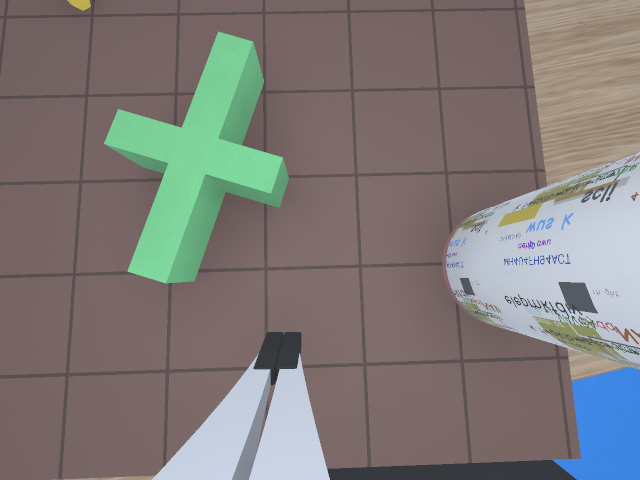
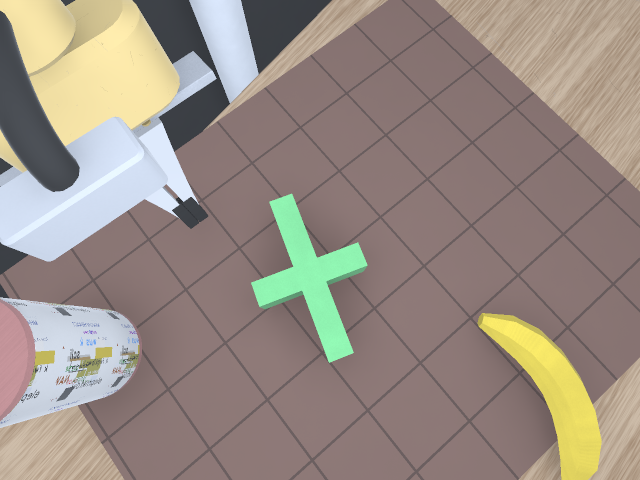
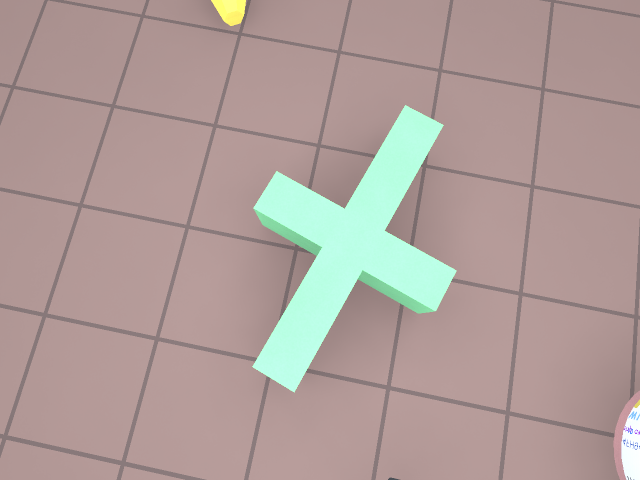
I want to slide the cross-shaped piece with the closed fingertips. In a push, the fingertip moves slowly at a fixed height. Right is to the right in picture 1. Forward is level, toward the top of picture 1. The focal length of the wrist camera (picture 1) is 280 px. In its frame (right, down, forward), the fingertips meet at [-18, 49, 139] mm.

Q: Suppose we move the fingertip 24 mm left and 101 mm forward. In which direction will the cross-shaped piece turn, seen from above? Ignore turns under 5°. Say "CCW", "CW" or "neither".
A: CCW

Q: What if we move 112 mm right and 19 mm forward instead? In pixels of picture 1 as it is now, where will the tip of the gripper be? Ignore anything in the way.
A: [506, 300]
